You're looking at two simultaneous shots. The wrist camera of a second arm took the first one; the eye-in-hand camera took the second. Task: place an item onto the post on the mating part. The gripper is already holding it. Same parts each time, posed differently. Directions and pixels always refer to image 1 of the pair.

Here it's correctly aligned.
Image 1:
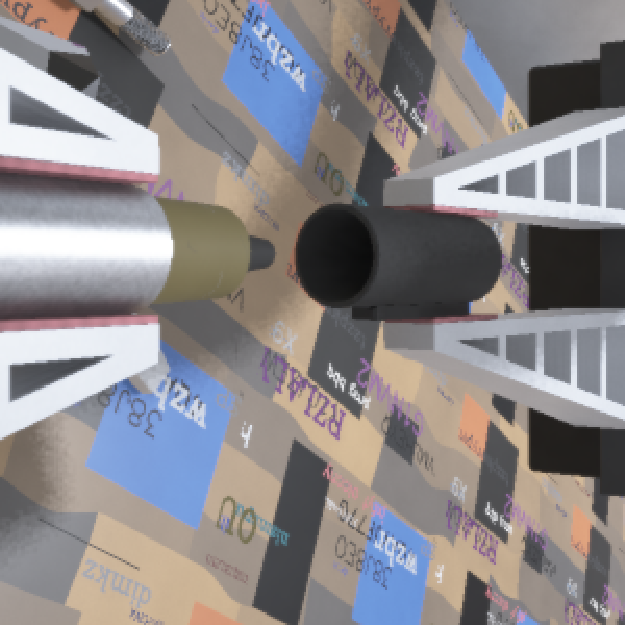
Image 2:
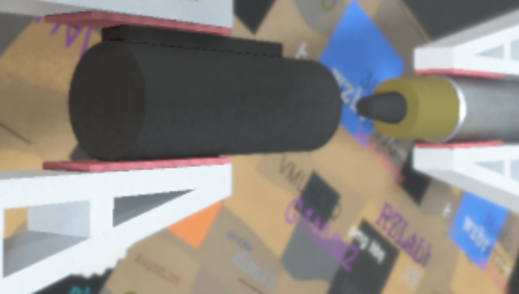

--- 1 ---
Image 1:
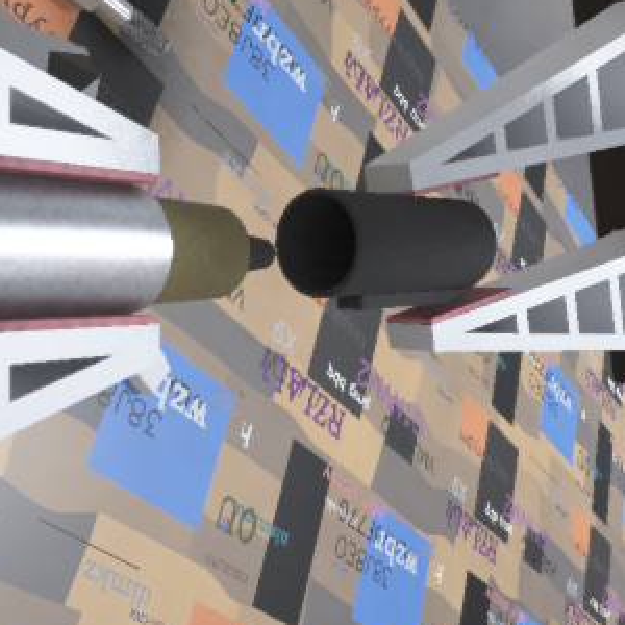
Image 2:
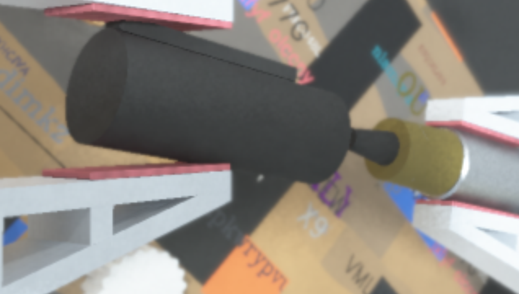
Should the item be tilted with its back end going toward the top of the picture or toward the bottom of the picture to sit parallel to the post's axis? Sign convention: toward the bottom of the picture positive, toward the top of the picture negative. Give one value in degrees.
+1.3

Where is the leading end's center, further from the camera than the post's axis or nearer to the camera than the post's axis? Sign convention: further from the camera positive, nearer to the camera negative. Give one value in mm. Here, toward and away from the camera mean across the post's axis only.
-2.6

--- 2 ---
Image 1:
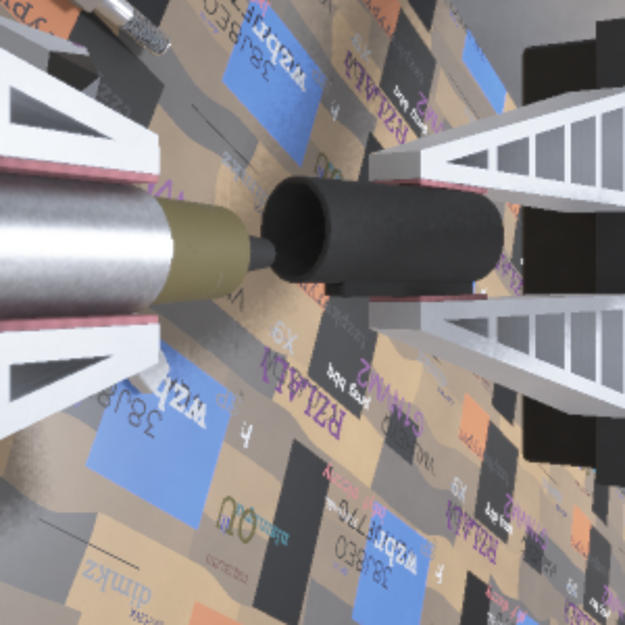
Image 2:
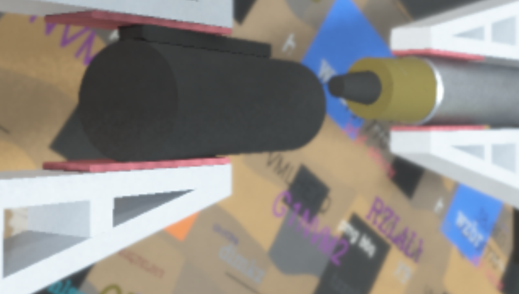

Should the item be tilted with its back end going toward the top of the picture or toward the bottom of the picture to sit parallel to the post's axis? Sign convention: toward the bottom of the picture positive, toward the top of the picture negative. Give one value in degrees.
+0.6

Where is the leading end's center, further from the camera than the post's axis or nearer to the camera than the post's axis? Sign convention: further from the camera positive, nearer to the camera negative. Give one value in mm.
+3.3

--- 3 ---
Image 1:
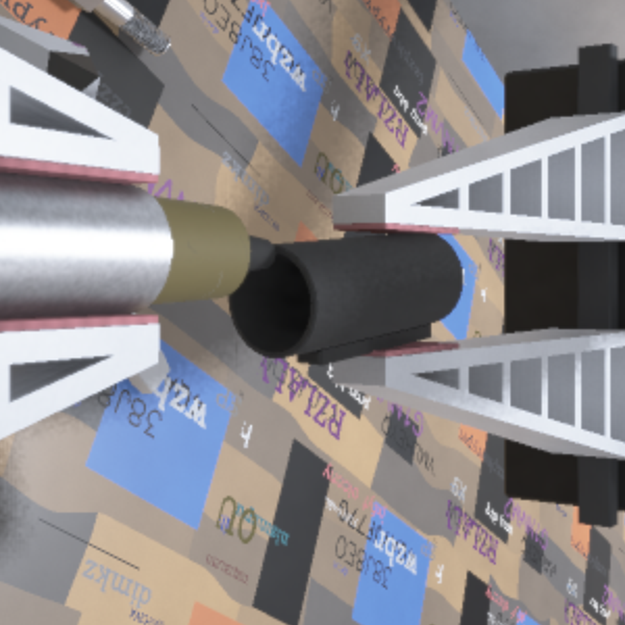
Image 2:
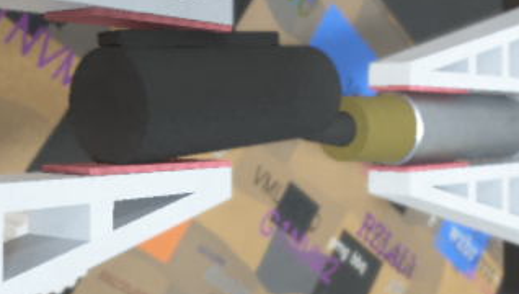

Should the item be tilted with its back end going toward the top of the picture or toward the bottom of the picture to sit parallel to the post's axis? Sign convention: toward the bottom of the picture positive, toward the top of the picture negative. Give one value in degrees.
+4.9

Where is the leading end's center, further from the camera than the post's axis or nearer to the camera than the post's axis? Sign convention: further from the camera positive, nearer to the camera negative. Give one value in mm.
-0.5
